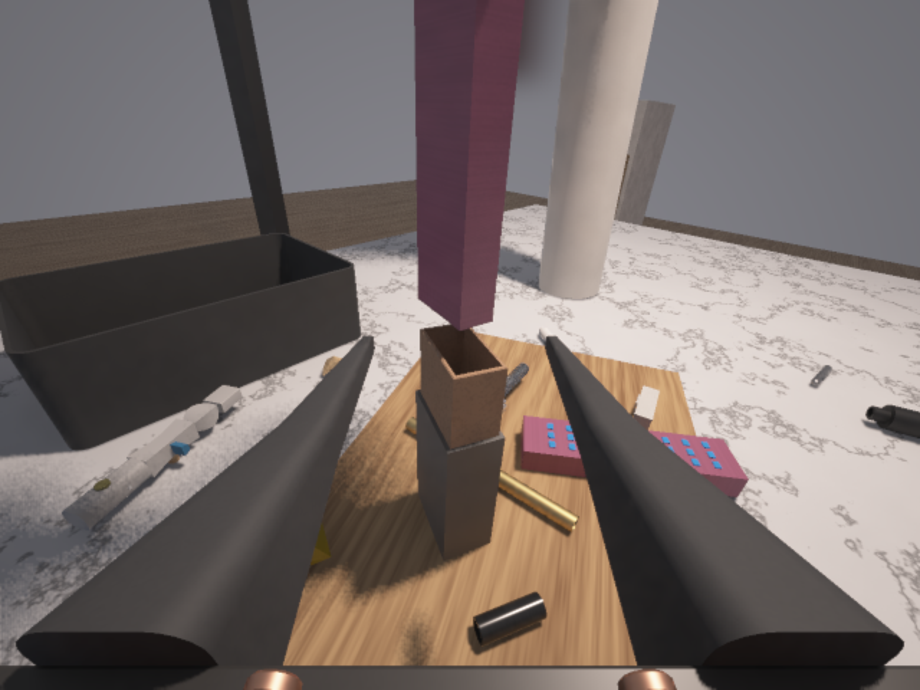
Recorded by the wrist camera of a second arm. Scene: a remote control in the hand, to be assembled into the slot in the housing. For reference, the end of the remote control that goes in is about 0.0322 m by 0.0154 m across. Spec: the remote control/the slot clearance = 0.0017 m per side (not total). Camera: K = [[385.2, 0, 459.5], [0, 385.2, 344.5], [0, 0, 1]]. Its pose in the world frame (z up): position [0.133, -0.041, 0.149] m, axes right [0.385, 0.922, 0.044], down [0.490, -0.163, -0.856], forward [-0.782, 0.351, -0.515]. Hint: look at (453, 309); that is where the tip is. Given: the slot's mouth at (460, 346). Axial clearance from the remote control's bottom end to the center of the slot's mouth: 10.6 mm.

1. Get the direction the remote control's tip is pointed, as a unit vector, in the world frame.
[0.00, 0.00, -1.00]
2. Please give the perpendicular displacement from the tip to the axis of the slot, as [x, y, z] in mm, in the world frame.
[11.5, -1.1, 0.0]
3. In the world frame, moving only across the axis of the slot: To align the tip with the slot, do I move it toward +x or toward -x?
+x
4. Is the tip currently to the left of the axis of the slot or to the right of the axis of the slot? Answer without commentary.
left
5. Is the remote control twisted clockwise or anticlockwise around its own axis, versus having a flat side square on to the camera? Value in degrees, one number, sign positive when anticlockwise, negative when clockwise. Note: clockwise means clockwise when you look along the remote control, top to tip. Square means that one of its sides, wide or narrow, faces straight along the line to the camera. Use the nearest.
34
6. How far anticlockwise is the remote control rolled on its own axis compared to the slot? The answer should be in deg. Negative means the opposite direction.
11
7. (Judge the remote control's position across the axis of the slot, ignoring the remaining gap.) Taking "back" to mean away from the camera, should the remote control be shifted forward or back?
forward
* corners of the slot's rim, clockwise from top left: (424, 329), (464, 322), (503, 366), (455, 375)
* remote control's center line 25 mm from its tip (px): (455, 249)
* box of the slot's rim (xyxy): [424, 322, 503, 375]
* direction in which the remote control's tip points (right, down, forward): [-0.04, 0.86, 0.51]
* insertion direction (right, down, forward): [-0.04, 0.86, 0.51]
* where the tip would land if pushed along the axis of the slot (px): (452, 332)
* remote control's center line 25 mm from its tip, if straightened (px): (455, 249)
